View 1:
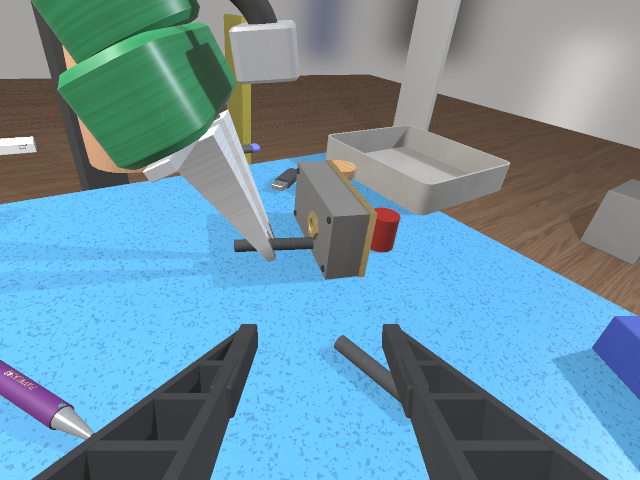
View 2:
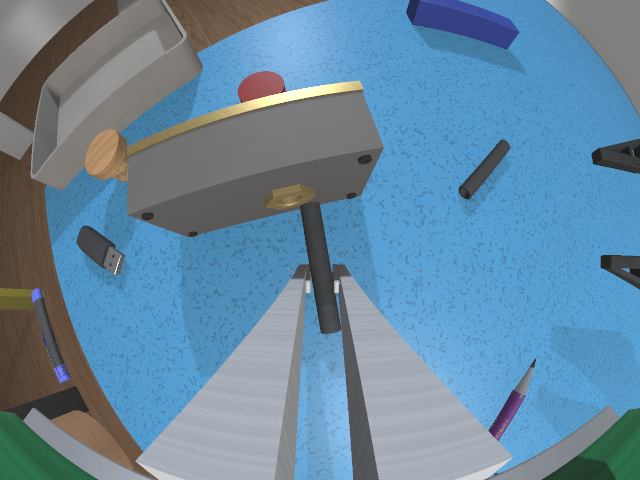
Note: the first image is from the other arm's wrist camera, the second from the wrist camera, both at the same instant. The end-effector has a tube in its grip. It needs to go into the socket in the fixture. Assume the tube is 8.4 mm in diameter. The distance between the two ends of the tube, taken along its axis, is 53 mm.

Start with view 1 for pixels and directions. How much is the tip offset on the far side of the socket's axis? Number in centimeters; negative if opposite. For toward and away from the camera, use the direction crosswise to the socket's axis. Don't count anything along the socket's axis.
-0.1
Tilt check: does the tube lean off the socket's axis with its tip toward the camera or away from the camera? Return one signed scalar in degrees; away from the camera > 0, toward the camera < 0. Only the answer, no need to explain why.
-3
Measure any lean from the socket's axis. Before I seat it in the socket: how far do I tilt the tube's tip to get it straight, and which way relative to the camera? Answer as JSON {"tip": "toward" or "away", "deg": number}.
{"tip": "away", "deg": 3}
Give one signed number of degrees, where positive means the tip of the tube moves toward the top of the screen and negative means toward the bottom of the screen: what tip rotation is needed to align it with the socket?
3
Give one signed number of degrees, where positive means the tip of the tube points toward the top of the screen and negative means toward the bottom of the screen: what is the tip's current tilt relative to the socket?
-3
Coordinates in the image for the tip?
[312, 243]
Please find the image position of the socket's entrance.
[311, 225]
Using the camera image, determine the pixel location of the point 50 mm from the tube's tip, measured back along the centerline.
[238, 245]
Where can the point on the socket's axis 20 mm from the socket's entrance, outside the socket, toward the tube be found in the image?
[282, 227]
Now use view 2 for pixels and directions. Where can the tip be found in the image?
[309, 205]
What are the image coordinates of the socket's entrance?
[290, 201]
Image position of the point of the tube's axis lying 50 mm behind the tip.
[329, 324]
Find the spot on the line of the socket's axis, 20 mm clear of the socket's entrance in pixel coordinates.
[301, 251]
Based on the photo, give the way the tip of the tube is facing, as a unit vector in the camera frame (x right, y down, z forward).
[-0.17, -0.97, 0.16]
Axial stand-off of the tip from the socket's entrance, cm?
0.0 cm
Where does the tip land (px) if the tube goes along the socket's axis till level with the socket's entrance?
[309, 204]
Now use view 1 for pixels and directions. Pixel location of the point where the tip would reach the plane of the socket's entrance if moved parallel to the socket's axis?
[312, 242]
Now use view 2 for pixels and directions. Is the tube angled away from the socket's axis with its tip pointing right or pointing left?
right
